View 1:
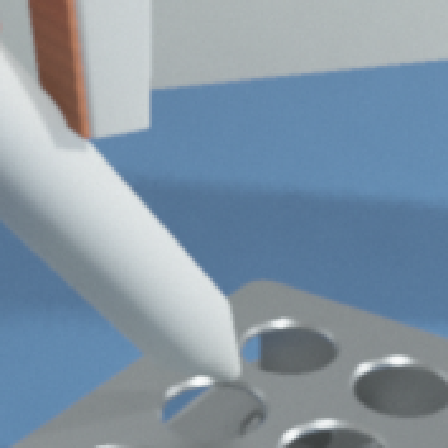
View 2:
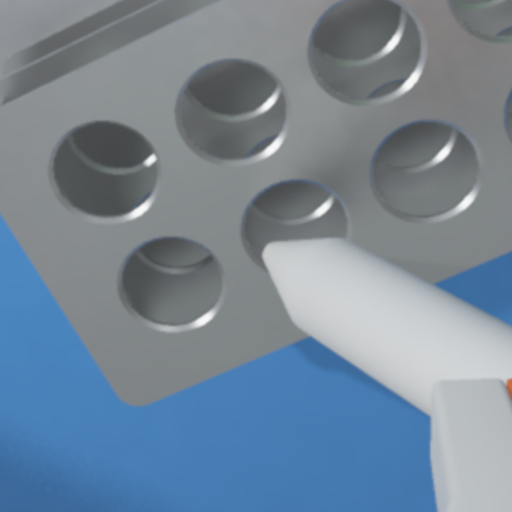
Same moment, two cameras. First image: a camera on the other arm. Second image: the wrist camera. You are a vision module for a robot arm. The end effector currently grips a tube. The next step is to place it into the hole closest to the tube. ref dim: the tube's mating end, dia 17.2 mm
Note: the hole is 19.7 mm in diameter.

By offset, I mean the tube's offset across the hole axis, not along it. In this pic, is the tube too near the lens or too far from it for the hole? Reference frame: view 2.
Too far
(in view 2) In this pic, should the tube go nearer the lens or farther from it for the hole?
Nearer
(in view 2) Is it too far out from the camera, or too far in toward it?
Too far out from the camera, 1 mm.
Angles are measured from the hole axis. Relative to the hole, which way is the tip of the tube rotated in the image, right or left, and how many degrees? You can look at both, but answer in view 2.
Left, 35 degrees
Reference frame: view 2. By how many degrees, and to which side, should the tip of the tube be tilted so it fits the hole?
35° to the right
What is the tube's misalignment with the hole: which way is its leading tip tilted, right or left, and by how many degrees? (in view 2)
Left, 35 degrees
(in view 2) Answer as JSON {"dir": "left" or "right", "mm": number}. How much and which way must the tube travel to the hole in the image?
{"dir": "right", "mm": 5}
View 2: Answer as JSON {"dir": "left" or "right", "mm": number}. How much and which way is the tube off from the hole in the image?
{"dir": "left", "mm": 5}
